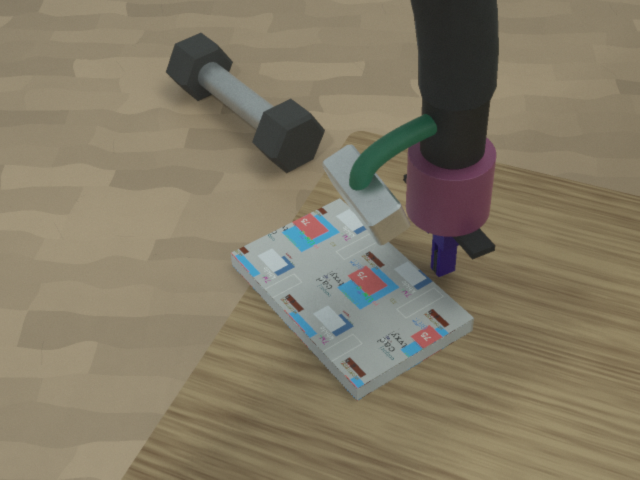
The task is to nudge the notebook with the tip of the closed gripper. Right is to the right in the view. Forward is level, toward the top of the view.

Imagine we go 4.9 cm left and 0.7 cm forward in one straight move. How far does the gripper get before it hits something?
About 1.3 cm
